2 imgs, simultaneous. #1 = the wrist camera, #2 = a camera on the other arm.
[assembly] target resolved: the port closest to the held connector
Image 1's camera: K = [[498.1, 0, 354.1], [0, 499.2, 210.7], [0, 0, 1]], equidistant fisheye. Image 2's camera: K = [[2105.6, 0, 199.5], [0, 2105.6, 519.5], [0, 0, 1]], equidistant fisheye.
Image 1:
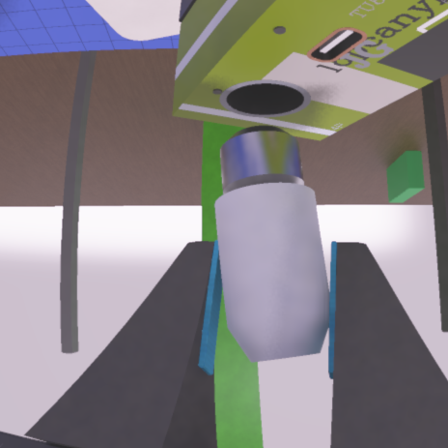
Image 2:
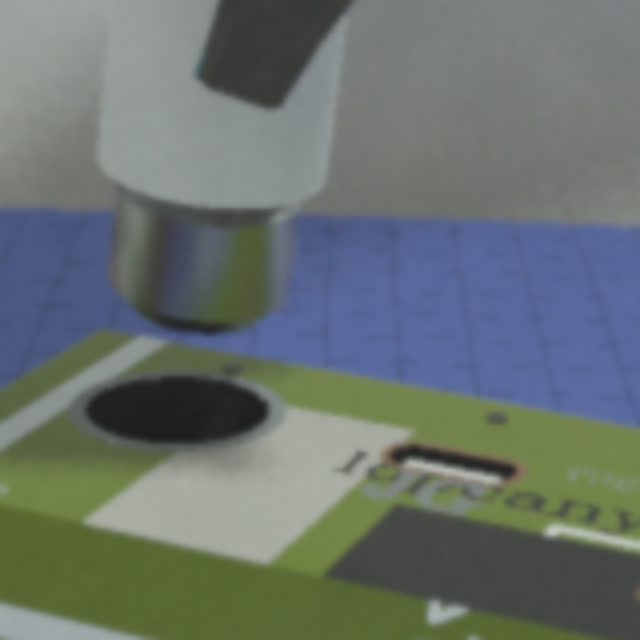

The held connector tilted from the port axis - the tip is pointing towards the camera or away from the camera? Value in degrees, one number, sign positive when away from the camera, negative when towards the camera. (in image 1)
5
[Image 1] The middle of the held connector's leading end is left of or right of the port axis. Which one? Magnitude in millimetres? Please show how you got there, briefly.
Tip at (258,137), port at (265,100)
Gap along the axis ≈ 9.5 mm
Pushed straight in, it lands at (258,96)
Its miss has a component of 6.5 px left
Scale that way ≈ 4.55 px/mm
Offset = 6.5 / 4.55 = 1.4 mm
=> 1.4 mm left
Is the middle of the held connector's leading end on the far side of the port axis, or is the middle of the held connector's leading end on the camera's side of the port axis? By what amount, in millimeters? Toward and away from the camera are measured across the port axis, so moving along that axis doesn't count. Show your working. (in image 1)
Image 1: tip at (258,137), port at (265,100)
Image 2: tip at (196,307), port at (177,409)
Let g be the gap along the axis, d the offset away from image 1's camera, and s the offset to the right in image 1
s ≈ -1.4 mm
In image 1 it looks 8.0 mm out along the axis: 0.91 g + 0.41 d = 8.0
In image 2 it looks 1.7 mm across the axis (right is positive): -1.0 d - 0.02 s = 1.7
Solving: g = 9.5 mm, d = -1.7 mm
=> 1.7 mm to the camera's side
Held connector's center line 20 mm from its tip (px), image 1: (268,229)
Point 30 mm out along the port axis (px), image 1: (266,235)
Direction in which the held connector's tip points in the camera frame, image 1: [-0.16, -0.95, 0.26]
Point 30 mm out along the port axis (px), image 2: (177,93)
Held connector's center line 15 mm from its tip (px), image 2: (212,155)
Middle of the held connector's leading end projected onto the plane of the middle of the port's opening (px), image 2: (196,403)
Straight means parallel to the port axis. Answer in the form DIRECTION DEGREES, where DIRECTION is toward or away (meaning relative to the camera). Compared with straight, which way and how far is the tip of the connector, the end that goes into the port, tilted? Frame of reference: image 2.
away 5
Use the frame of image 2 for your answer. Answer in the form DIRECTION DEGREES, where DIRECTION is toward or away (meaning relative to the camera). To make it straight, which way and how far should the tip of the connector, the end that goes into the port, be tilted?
toward 5
